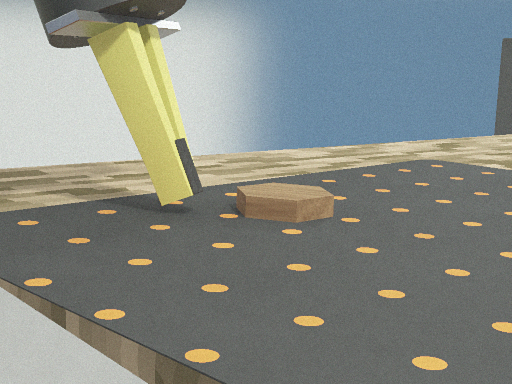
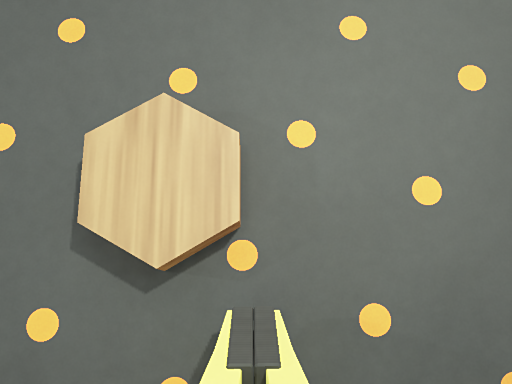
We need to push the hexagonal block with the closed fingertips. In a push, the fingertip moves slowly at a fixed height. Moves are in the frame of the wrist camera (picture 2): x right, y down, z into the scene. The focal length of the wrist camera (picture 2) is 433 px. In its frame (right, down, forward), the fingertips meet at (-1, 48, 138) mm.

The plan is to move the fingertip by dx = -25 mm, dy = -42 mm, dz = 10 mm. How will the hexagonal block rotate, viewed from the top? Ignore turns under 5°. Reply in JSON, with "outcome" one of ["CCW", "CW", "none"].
{"outcome": "none"}

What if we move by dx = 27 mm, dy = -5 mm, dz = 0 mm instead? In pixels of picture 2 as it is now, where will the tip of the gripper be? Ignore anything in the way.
(336, 325)
